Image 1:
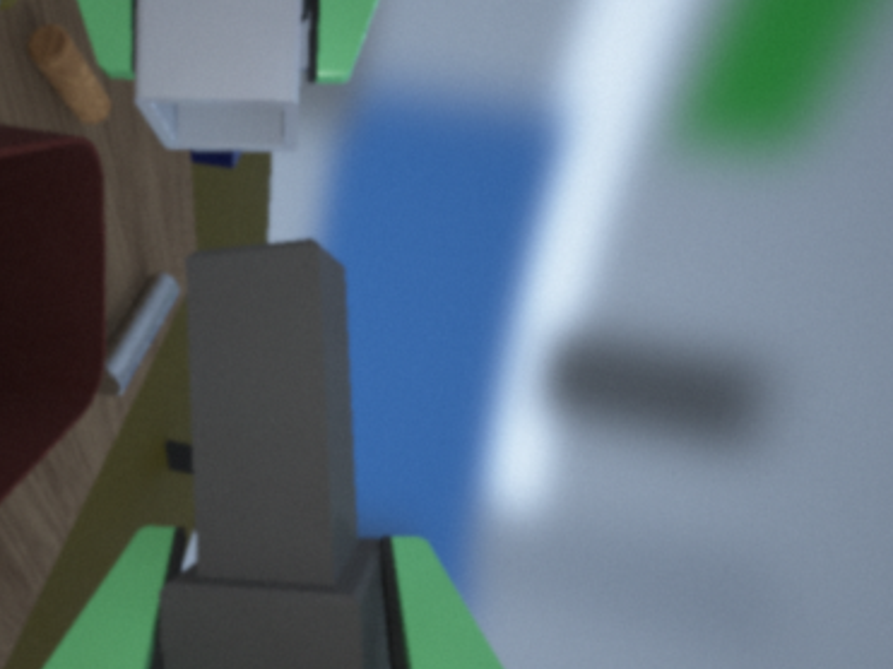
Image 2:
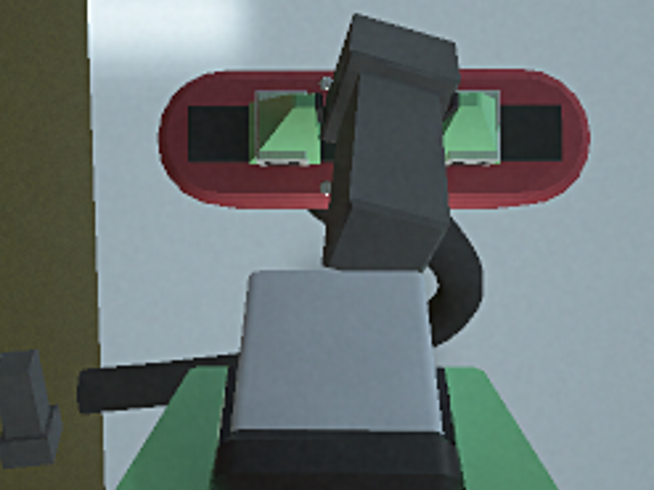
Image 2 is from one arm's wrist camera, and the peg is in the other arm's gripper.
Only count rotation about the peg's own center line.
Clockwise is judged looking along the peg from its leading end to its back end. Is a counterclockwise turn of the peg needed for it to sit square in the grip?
Yes
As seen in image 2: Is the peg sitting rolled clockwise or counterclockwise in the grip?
Clockwise
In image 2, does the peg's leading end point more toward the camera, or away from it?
Toward
